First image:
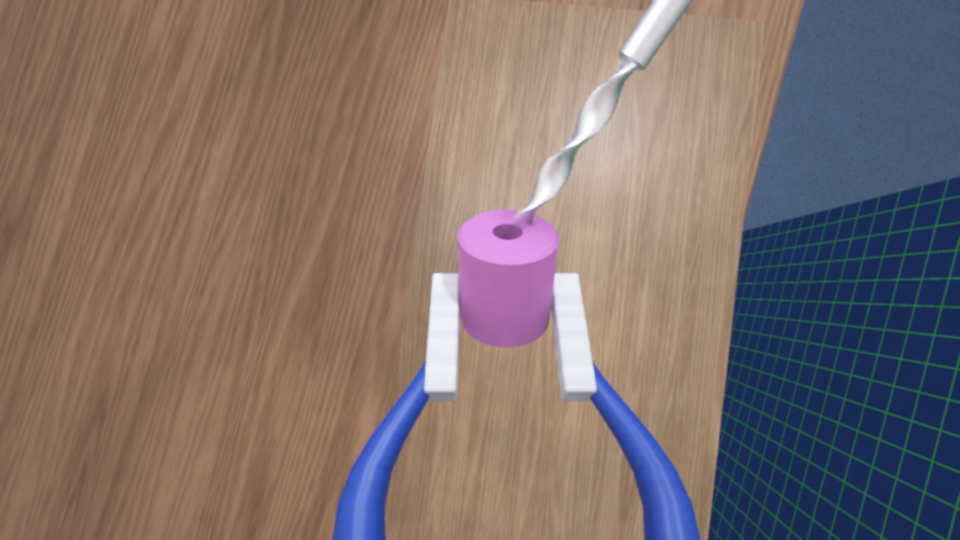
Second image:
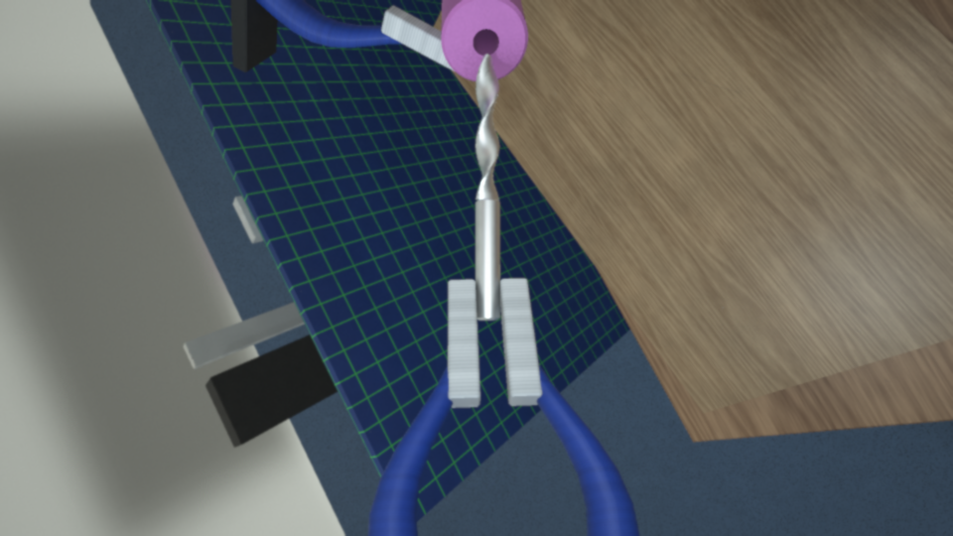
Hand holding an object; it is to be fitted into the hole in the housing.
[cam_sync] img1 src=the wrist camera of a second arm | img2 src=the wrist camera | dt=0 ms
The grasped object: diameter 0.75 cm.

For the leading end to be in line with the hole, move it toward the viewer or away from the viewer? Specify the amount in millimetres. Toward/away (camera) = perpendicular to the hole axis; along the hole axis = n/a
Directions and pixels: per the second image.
5 mm toward

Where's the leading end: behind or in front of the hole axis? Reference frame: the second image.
behind

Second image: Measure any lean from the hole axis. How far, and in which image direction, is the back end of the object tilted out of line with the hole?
6° to the left

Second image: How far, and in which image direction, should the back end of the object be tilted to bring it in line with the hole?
6° to the right

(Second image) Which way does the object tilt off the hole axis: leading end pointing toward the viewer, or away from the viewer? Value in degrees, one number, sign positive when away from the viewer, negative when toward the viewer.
-33

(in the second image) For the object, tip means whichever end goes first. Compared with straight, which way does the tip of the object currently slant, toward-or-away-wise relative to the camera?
Toward the camera
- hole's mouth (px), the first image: x=507, y=231
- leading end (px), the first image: x=522, y=220
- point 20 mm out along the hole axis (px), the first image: x=510, y=160
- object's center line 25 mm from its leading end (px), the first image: x=578, y=138
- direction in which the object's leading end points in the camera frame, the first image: [-0.52, 0.78, 0.35]
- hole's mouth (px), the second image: x=486, y=42
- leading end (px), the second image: x=487, y=60
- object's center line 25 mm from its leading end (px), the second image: x=487, y=138
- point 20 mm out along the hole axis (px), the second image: x=489, y=76
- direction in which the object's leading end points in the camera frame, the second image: [0.00, -1.00, 0.07]
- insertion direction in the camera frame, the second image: [-0.04, -0.79, 0.61]
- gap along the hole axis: 2 mm
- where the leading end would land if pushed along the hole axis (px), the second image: x=487, y=57
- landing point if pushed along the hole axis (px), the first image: x=522, y=227
